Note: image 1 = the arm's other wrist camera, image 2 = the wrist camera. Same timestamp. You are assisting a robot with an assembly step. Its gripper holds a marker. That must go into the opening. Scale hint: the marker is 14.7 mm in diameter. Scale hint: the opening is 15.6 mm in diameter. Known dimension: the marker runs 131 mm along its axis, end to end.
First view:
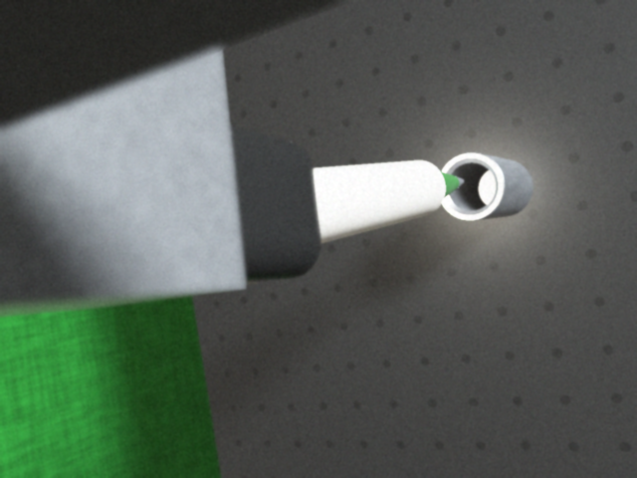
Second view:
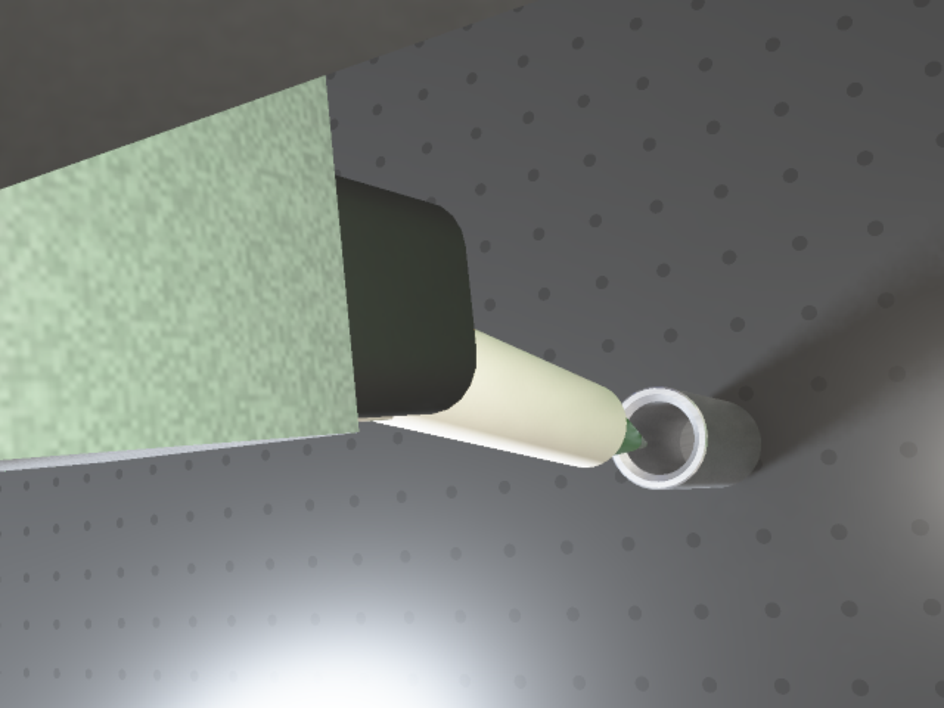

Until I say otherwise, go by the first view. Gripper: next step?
Tilt the marker's rear end 4.6° toward the top of the picture and 2.2° to the near side, pivoting on its leading end. Shift the marker 2 mm toward the bottom of the picture. Then slide it straight in.
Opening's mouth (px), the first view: (469, 186)
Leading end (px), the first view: (461, 181)
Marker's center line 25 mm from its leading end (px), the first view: (430, 186)
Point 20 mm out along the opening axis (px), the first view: (449, 185)
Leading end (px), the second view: (643, 444)
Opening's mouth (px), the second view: (656, 437)
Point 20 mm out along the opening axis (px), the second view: (620, 434)
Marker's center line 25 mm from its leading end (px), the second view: (601, 430)
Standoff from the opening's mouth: 8 mm
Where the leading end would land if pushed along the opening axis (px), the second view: (656, 445)
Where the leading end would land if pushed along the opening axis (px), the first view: (468, 181)
